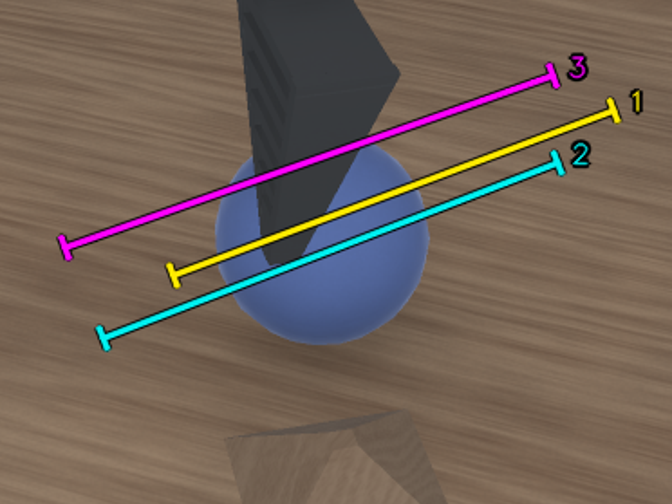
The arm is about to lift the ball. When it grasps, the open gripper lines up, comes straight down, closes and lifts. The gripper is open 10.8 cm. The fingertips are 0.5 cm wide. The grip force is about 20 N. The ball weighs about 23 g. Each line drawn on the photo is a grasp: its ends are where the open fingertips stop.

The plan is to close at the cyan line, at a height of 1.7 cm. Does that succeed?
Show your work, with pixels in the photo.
Open fingertips: (103, 338) and (557, 162)
Way in: clear.
The fingers overlap it by 2.4 cm from their tips.
Width at the pads: 4.2 cm
Once gripped, the pads press on it head-on.
Weight: about 23 g
Center of mass: (321, 236), 0.1 cm horizontally from the middle of where it's gripped
The pads can hold that.
Answer: Yes
